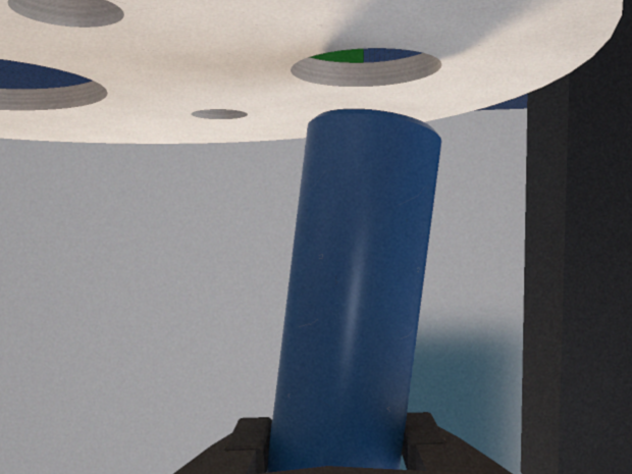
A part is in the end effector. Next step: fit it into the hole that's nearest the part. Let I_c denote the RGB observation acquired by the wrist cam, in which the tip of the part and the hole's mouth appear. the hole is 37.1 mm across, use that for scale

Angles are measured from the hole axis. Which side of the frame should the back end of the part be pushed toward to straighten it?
Right
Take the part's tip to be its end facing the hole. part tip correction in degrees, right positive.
-8
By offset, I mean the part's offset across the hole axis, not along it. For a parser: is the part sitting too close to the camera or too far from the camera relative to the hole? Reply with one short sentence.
It is too close to the camera.
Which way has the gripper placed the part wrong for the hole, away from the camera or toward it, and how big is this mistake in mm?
Toward the camera, 8.9 mm.
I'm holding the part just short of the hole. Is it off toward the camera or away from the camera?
It's off toward the camera.
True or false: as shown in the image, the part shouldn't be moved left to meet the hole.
False
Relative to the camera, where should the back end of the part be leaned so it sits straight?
Away from the camera
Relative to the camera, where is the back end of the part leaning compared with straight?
Toward the camera
